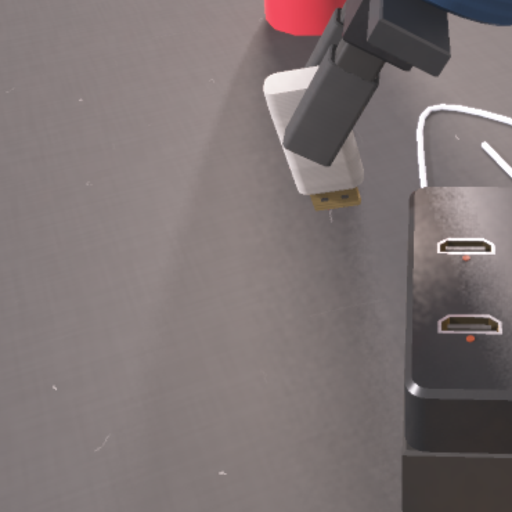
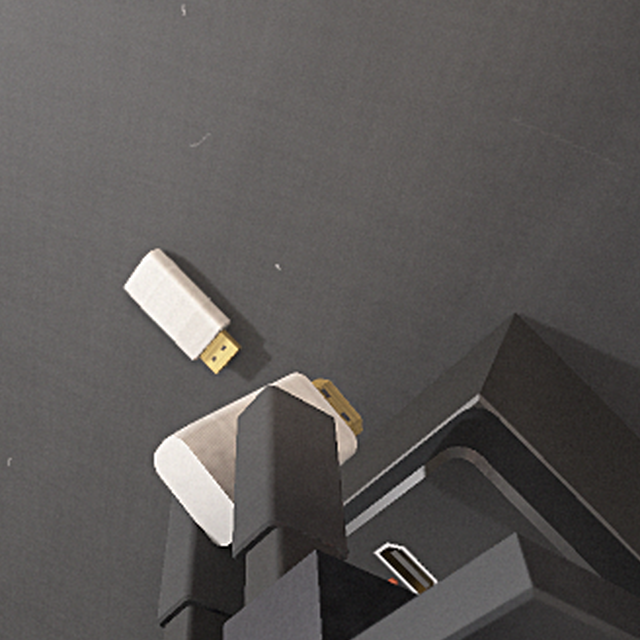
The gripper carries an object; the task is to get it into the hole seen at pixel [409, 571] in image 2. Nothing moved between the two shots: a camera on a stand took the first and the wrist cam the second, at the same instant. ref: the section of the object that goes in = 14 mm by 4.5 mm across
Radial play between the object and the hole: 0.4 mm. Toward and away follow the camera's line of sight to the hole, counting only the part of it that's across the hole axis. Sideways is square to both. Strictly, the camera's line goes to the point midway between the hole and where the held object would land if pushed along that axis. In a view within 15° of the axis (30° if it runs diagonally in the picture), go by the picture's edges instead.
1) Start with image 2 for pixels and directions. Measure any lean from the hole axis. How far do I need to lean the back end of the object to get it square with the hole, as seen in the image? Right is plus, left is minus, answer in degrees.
11°
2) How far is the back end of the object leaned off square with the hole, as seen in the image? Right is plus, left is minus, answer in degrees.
-11°
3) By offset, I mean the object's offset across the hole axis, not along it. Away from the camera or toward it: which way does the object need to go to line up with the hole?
away
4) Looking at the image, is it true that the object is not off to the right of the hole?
Yes
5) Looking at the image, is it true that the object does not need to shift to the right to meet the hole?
No
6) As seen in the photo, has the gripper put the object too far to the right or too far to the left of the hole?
It has put it too far to the left.
